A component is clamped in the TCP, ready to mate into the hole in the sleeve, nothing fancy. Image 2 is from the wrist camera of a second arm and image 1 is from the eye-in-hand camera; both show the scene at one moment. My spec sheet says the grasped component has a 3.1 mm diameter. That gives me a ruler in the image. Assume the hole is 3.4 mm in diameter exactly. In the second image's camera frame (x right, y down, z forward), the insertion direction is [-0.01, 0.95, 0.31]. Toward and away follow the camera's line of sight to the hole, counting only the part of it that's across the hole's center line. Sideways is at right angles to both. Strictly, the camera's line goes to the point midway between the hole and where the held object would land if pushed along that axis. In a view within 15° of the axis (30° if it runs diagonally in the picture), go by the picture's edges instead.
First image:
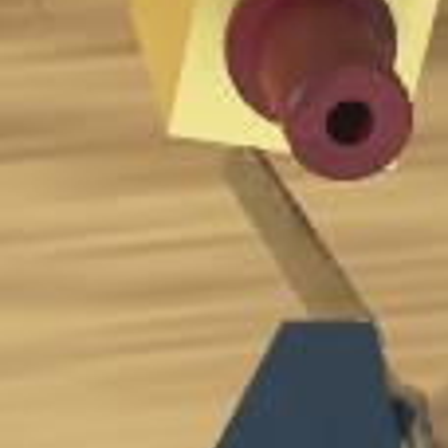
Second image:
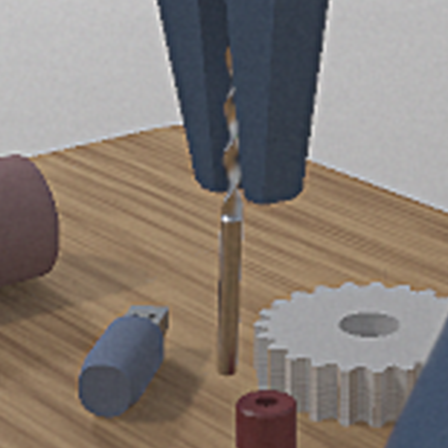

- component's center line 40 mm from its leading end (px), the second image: (234, 124)
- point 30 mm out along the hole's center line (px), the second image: (265, 207)
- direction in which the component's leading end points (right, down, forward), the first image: [-0.24, -0.42, 0.88]
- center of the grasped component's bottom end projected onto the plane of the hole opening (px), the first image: (237, 151)
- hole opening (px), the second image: (266, 401)
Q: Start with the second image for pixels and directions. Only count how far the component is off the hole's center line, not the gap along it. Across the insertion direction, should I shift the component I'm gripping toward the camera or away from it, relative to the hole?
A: I should shift it toward the camera.
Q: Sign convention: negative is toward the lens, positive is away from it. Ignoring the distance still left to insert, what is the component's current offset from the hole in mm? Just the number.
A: 5.4
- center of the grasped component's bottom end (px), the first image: (242, 164)
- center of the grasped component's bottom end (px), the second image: (226, 371)
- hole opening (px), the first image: (350, 122)
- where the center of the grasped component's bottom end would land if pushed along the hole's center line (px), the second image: (227, 386)
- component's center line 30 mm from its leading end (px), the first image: (383, 380)
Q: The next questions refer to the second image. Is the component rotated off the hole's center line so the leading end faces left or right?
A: left
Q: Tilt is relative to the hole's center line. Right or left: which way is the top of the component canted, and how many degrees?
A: Right, 2.3 degrees
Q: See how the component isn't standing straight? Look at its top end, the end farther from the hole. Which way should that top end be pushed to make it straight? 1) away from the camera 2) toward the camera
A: 1
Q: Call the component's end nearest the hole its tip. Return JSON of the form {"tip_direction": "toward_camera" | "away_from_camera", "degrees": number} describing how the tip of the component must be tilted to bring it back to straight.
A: {"tip_direction": "toward_camera", "degrees": 7.0}
